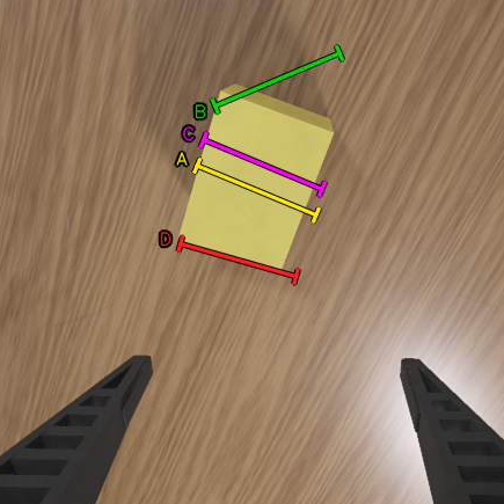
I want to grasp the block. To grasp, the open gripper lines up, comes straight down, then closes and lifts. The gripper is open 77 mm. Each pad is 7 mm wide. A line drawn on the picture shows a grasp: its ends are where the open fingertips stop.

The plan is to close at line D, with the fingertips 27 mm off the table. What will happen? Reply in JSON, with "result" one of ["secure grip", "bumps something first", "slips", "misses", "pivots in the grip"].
{"result": "misses"}
